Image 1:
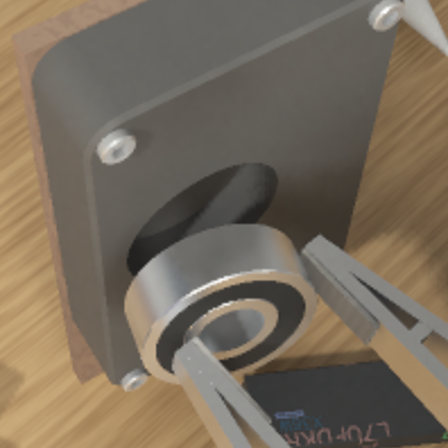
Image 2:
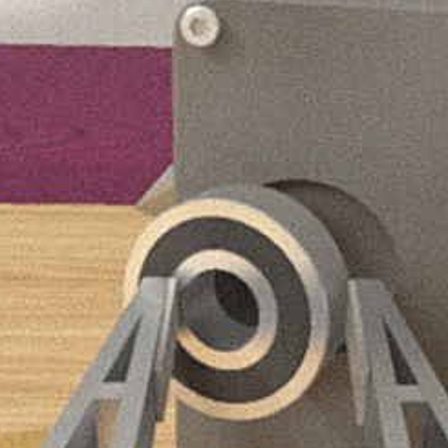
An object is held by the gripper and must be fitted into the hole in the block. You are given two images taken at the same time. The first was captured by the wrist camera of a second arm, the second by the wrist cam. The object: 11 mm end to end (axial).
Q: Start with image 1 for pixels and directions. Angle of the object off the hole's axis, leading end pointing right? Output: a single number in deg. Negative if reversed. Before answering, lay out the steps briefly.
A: Leading end at [211, 284]
10 mm back along its center line: [229, 326]
If it were straight, that would be at [239, 325]
The difference has a component of 8.7 px left
At about 5.43 px/mm, that's 8.7 / 5.43 = 1.6 mm
Its back end leans asin(1.6 / 10) = 9° that way, so its leading end points right
Answer: 9
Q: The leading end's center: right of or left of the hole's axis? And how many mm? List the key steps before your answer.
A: Leading end at [211, 284], hole at [203, 223]
Gap along the axis ≈ 13.4 mm
Pushed straight in, it lands at [175, 230]
Its miss has a component of 27.8 px left
Scale that way ≈ 5.11 px/mm
Offset = 27.8 / 5.11 = 5.4 mm
Answer: 5.4 mm left
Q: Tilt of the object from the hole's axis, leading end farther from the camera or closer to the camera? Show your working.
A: If it were straight, the object would be seen about 68° from end-on
It's seen about 57° from end-on
Its back end leans 68 - 57 = 11° closer to the camera, so its leading end points farther from the camera
Answer: Farther
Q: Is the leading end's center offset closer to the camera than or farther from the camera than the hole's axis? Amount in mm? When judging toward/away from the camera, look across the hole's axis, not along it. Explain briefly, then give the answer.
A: Image 1: leading end at [211, 284], hole at [203, 223]
Image 2: leading end at [249, 288], hole at [300, 271]
Let g be the gap along the axis, d the offset away from image 1's camera, and s the offset to the right in image 1
s ≈ -5.4 mm
In image 1 it looks 10.2 mm out along the axis: 0.91 g + 0.41 d + 0.01 s = 10.2
In image 2 it looks 5.1 mm out along the axis: 0.47 g + 0.76 d - 0.44 s = 5.1
Solving: g = 13.4 mm, d = -4.7 mm
Answer: 4.7 mm closer
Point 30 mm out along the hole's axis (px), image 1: [287, 343]
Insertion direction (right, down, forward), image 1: [-0.51, -0.73, 0.46]
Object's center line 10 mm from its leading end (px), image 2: [223, 308]
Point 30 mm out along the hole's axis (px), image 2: [270, 367]
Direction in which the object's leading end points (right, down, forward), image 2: [0.37, -0.12, 0.92]
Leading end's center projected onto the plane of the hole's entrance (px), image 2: [264, 251]
